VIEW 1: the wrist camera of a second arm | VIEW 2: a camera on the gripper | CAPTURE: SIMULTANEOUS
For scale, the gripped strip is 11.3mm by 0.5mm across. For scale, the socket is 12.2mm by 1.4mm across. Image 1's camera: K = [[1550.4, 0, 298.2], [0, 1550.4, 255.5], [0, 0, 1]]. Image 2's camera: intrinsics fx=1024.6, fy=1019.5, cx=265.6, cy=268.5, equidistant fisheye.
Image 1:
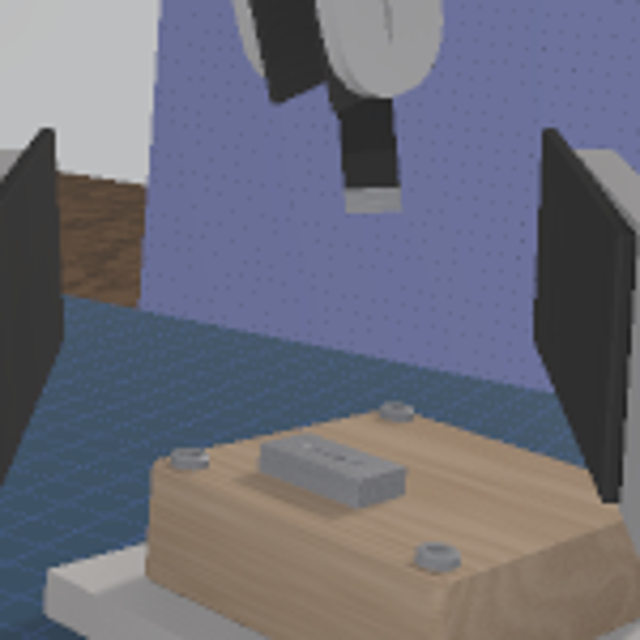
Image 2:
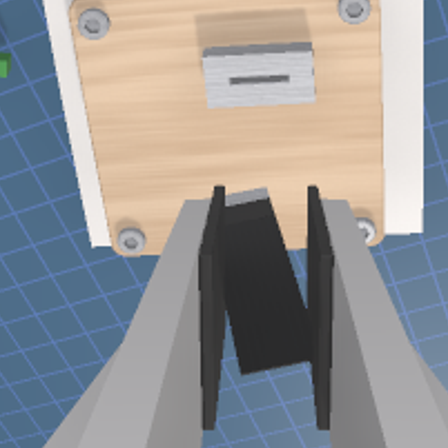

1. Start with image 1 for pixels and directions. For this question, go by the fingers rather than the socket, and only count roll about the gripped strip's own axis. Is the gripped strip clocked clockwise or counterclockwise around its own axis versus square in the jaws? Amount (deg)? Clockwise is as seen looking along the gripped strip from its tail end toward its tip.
Counterclockwise, 8.3 degrees
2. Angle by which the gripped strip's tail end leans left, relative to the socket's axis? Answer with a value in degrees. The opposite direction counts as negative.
10.2
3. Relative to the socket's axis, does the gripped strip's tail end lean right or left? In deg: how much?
Left, 10.2 degrees
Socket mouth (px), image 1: (332, 455)
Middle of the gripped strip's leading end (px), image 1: (373, 212)
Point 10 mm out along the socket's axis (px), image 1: (338, 398)
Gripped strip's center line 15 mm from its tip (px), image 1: (366, 121)
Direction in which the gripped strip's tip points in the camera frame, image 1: [0.09, 0.99, 0.08]
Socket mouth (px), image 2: (259, 80)
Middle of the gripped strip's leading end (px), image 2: (234, 194)
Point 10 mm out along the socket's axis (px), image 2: (257, 101)
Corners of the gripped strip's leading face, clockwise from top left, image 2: (203, 199), (266, 186), (266, 189), (203, 202)
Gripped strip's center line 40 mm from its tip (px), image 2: (270, 327)
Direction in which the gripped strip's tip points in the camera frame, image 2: [-0.15, -0.54, 0.83]
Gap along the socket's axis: 42.1 mm
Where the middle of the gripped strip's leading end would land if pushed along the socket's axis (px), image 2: (246, 87)
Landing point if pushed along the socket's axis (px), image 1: (350, 457)
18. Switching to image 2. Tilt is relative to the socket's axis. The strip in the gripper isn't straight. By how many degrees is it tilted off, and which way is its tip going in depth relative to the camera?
4.7°, tip away from the camera
